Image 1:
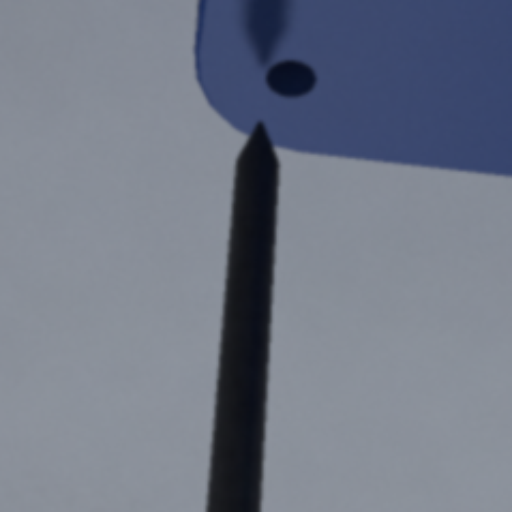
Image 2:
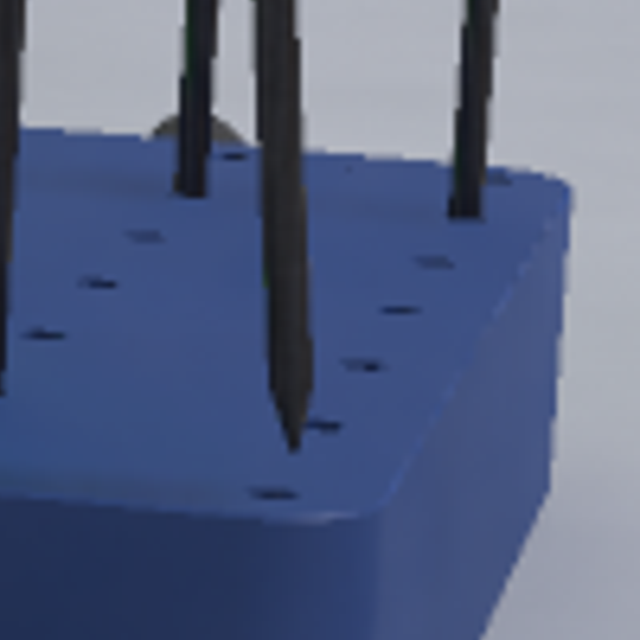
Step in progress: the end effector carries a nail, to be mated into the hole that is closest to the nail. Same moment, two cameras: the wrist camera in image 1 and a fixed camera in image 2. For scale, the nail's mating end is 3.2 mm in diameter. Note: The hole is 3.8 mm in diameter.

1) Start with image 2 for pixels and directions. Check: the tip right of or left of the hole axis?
Right

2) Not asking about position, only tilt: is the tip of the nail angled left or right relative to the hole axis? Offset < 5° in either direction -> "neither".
Right

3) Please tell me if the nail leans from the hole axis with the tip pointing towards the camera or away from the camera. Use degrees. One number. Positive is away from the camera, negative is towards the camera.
+1

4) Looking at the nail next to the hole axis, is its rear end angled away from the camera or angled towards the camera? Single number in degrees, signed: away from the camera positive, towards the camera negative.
-1

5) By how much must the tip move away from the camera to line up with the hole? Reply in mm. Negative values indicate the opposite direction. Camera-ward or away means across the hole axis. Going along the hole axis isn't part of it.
+2.2

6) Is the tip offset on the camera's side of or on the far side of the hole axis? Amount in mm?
2.2 mm to the camera's side

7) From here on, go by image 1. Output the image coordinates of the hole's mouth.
(291, 79)

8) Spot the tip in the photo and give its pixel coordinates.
(260, 123)

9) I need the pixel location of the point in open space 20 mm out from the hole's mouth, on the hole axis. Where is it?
(286, 283)

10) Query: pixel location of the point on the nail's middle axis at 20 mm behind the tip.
(247, 312)

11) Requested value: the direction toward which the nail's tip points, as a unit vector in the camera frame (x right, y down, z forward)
[0.01, -0.68, 0.73]

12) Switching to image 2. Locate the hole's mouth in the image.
(273, 493)

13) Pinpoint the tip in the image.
(294, 453)

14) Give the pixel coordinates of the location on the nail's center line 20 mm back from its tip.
(282, 176)

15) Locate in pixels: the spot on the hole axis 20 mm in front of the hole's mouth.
(292, 218)

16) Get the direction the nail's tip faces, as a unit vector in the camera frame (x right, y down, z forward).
[0.06, 0.98, 0.18]

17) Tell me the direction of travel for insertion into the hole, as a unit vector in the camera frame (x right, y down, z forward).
[-0.05, 0.98, 0.17]

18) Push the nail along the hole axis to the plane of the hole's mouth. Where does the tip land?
(290, 501)

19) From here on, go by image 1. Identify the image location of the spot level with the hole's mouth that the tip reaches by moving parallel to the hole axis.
(261, 90)

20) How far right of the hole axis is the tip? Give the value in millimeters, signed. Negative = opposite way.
-2.2
